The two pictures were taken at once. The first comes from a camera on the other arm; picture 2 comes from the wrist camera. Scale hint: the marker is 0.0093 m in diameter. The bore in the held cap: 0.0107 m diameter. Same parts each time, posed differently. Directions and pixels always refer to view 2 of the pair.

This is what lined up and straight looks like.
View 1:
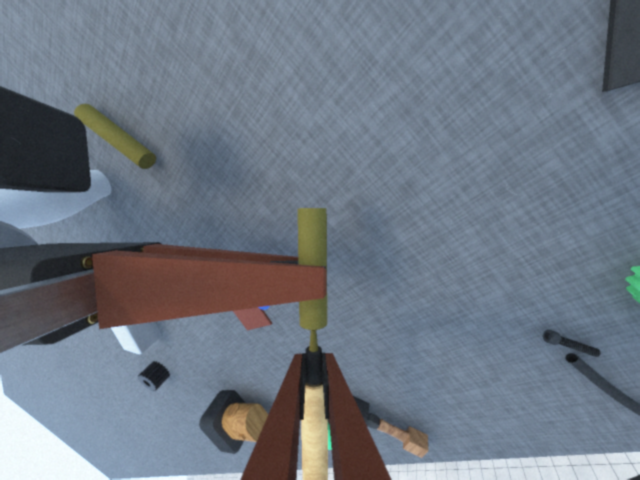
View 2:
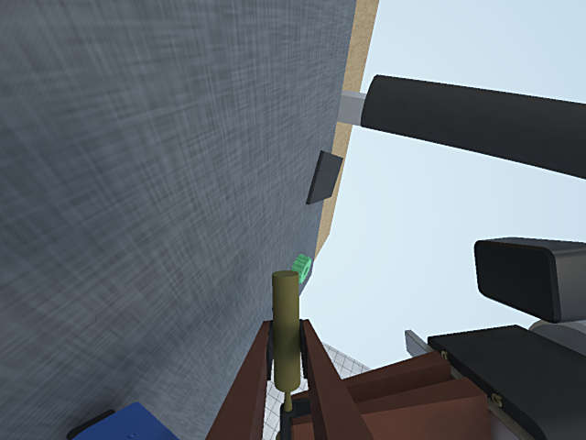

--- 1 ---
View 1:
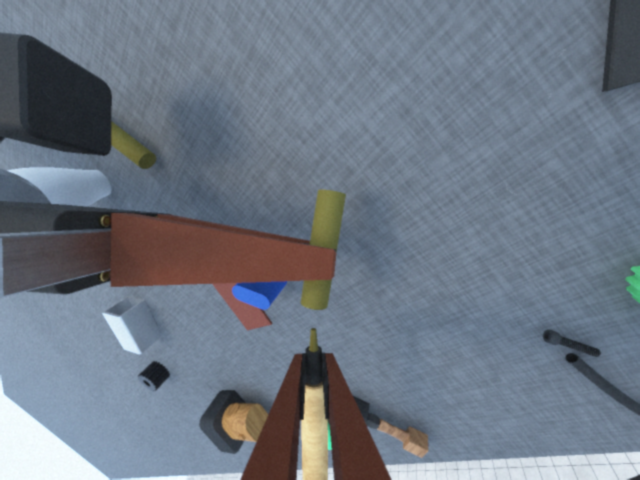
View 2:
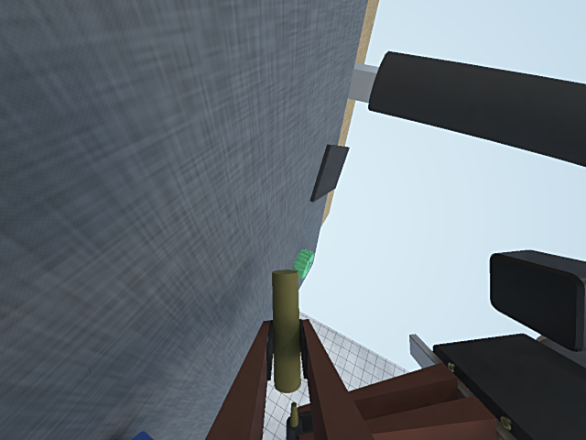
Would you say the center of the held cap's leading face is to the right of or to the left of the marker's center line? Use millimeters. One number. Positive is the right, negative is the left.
-3.1

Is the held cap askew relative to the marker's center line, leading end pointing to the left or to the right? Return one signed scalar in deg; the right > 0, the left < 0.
0

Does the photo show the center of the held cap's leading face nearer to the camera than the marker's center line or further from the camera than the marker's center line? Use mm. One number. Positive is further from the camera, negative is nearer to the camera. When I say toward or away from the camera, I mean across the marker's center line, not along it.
0.3

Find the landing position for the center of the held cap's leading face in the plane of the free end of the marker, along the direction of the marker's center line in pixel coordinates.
(287, 404)

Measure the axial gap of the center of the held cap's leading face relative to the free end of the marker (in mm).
11.5 mm

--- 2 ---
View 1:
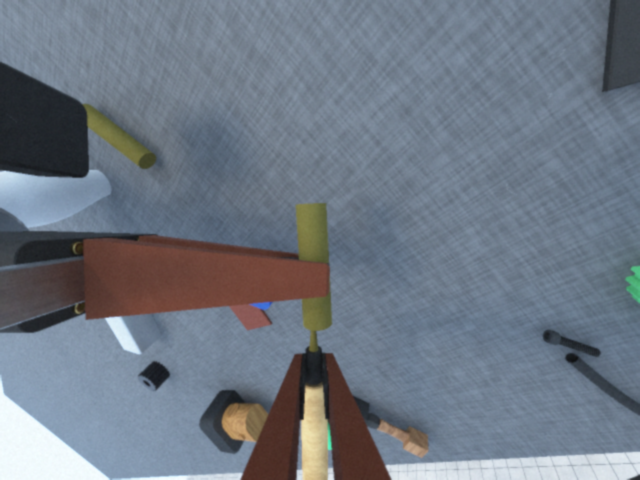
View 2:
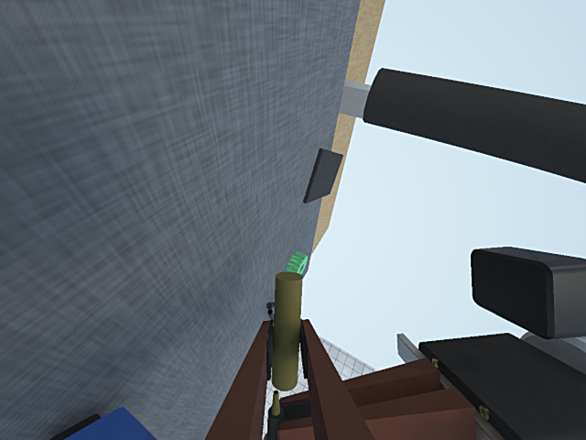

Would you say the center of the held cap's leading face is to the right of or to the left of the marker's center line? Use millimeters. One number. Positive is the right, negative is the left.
4.6

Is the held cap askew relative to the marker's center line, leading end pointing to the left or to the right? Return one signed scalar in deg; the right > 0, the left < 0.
-2

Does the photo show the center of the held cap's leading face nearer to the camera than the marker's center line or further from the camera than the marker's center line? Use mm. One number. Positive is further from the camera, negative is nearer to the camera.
2.0

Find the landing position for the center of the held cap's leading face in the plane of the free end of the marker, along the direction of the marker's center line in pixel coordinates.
(284, 388)

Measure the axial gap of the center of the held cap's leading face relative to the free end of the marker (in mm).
4.7 mm

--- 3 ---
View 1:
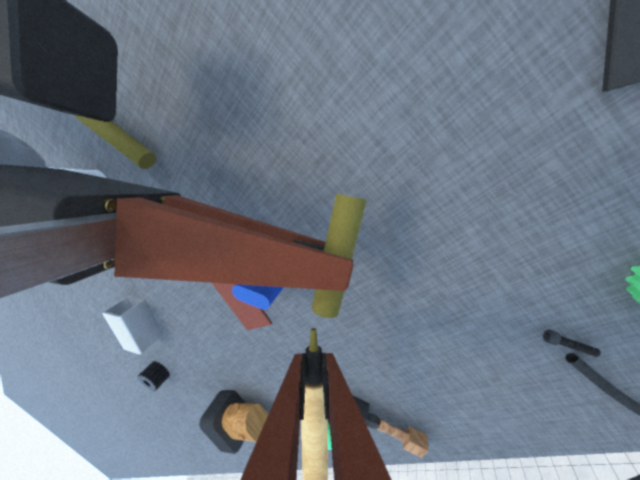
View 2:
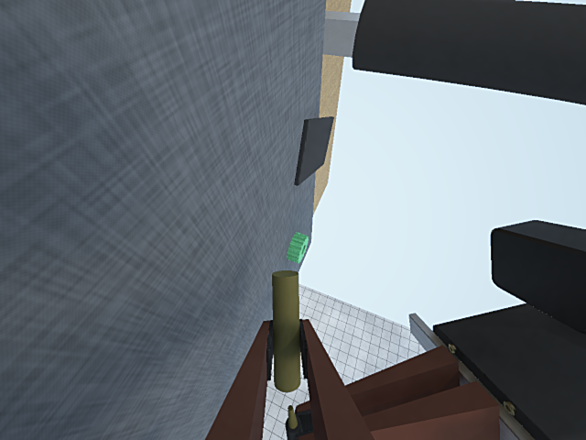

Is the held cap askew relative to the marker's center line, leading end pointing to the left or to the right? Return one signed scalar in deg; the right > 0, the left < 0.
-9

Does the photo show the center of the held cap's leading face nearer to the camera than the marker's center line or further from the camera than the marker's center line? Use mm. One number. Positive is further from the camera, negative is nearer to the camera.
5.8

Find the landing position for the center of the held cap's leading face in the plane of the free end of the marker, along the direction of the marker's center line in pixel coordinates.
(289, 396)

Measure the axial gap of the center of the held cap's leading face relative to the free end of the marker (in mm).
9.4 mm

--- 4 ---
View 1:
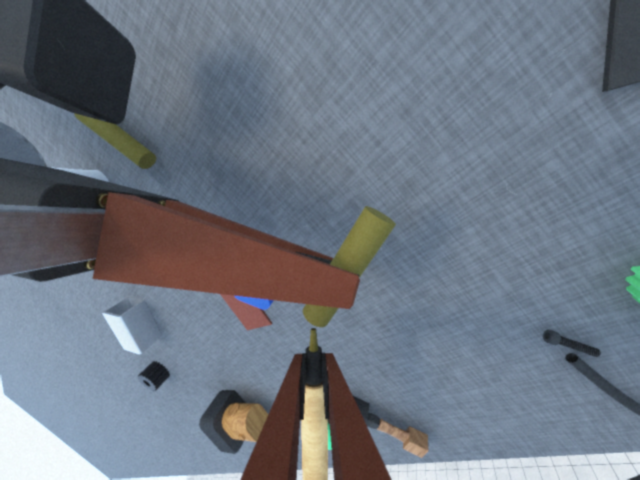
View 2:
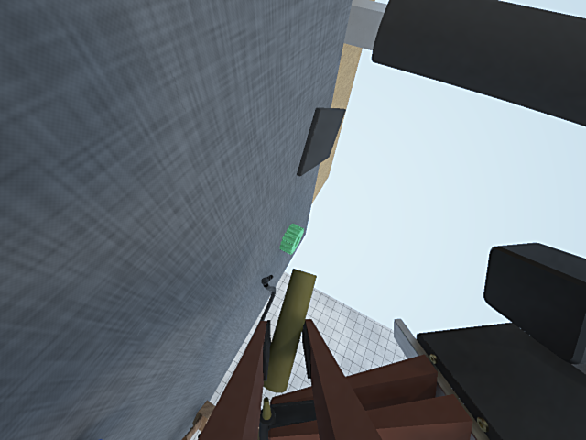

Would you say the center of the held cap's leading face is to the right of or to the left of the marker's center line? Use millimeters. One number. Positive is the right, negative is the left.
3.9

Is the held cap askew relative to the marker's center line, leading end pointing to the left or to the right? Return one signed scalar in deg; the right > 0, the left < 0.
-21

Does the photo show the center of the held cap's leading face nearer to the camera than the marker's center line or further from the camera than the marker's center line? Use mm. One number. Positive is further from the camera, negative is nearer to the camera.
0.6

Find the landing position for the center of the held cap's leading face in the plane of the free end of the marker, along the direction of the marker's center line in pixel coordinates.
(273, 397)

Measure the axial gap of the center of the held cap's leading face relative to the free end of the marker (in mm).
8.5 mm
